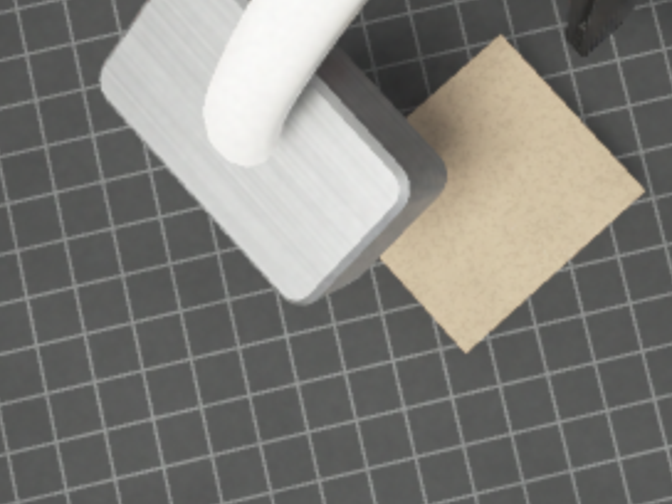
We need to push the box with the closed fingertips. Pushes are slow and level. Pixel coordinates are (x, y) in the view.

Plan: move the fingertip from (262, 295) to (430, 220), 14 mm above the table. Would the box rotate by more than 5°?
No
